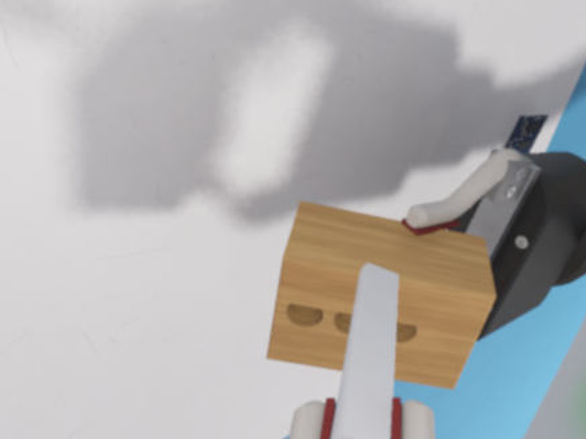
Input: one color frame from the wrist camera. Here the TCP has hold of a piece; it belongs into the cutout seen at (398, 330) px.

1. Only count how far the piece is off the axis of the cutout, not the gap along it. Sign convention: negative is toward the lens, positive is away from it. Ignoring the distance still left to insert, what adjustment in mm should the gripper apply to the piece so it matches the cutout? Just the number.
24.4

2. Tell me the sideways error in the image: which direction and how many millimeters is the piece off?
Left, 6.6 mm

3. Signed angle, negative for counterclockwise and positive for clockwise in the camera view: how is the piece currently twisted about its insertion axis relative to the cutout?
9.9°

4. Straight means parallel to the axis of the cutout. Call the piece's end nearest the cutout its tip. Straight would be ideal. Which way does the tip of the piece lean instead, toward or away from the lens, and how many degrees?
Away from the lens, 10.4°

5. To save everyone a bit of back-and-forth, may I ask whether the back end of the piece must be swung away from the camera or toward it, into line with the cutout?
Away

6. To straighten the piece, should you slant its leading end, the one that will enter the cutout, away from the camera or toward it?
toward
